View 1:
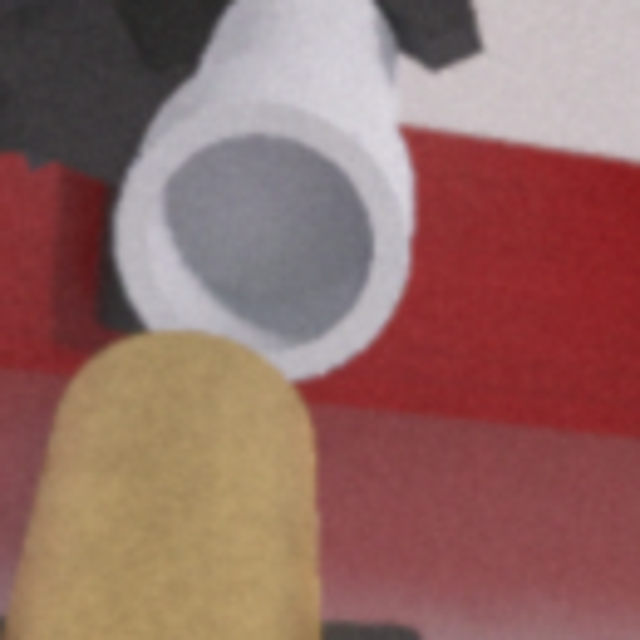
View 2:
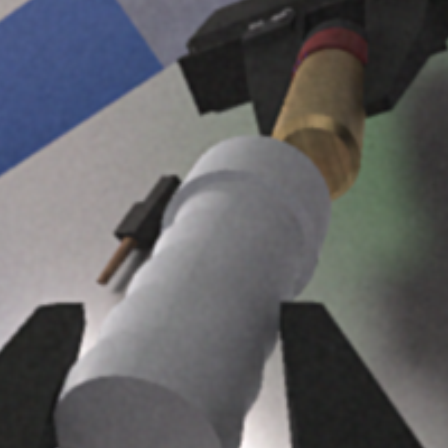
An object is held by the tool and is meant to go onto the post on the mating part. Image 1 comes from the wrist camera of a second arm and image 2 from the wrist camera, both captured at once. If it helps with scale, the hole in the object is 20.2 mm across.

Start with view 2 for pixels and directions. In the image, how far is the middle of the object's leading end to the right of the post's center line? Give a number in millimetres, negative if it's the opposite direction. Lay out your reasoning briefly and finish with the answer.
Leading end at [258, 205], post at [312, 163]
Gap along the axis ≈ 29.2 mm
Pushed straight on, it lands at [278, 148]
Its miss has a component of 37.1 px left
Scale that way ≈ 4.81 px/mm
Offset = 37.1 / 4.81 = 7.7 mm
Answer: -7.7
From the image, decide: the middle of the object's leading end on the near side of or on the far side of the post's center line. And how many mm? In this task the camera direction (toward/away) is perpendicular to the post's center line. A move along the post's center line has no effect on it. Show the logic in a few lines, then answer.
View 2: leading end at [258, 205], post at [312, 163]
View 1: leading end at [260, 246], post at [184, 440]
Let g be the gap along the axis, d the offset away from view 2's camera, and s the offset to the right in view 2
s ≈ -7.7 mm
In view 2 it looks 9.2 mm out along the axis: 0.37 g + 0.93 d + 0.05 s = 9.2
In view 1 it looks 17.8 mm out along the axis: 0.43 g - 0.68 d - 0.6 s = 17.8
Solving: g = 28.8 mm, d = -1.2 mm
Answer: Near side, 1.2 mm
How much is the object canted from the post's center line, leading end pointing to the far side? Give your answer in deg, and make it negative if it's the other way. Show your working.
Leading end at [258, 205]
50 mm back along its center line: [177, 368]
If it were straight, that would be at [202, 362]
The difference has a component of 13.4 px to the far side
At about 6.21 px/mm, that's 13.4 / 6.21 = 2.2 mm
Its back end leans asin(2.2 / 50) = 3° that way, so its leading end points to the near side
Answer: -3
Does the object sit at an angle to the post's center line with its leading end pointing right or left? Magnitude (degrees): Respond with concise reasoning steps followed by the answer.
Leading end at [258, 205]
50 mm back along its center line: [177, 368]
If it were straight, that would be at [202, 362]
The difference has a component of 23.7 px left
At about 7.73 px/mm, that's 23.7 / 7.73 = 3.1 mm
Its back end leans asin(3.1 / 50) = 4° that way, so its leading end points right
Answer: Right, 4°
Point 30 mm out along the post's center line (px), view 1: [198, 300]
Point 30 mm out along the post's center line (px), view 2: [297, 225]
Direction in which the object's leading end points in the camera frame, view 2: [0.22, -0.53, 0.82]
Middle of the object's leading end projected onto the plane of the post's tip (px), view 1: [257, 376]
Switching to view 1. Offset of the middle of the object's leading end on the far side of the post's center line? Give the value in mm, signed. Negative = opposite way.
-5.8
